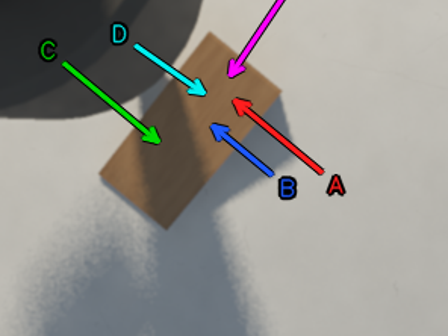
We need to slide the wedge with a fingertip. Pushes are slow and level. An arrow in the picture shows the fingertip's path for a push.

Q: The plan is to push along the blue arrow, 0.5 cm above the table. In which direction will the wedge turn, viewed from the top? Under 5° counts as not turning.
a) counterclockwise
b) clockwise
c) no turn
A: c
